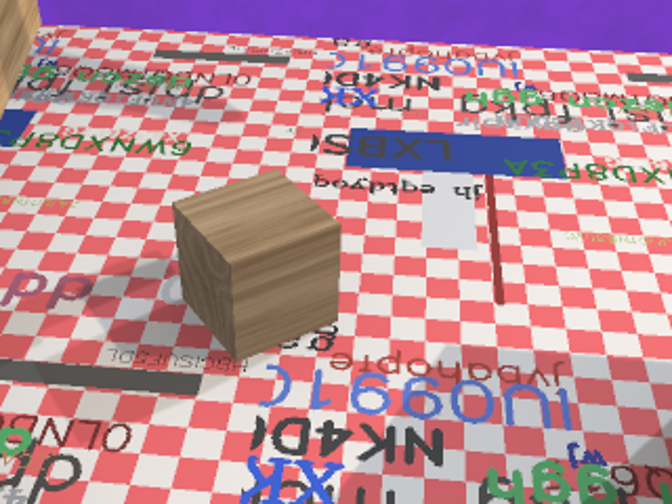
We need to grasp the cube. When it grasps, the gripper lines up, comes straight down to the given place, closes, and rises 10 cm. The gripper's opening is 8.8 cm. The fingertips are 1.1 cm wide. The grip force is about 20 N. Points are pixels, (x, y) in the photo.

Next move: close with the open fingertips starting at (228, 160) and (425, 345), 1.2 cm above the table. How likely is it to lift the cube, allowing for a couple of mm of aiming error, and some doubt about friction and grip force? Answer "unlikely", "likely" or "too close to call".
too close to call
